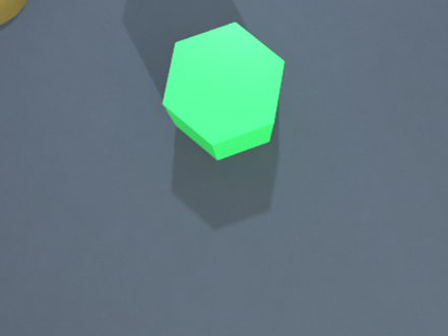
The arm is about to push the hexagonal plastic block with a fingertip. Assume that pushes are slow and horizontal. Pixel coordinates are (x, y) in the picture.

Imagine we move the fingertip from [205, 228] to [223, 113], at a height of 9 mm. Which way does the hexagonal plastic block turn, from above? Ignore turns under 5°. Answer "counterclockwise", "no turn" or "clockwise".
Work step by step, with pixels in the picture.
In the picture, it goes mostly up.
The center of mass is at [225, 95]. Projected to the push's height, it's at [226, 102].
The push's line passes through the center of mass.
Pushing up, through the center of mass, slides it with almost no turn.
Answer: no turn
